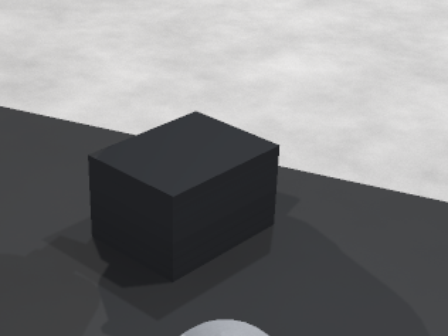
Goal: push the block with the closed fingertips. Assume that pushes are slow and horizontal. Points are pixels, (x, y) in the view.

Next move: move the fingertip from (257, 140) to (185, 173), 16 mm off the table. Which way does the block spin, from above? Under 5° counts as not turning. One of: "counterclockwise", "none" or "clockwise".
counterclockwise
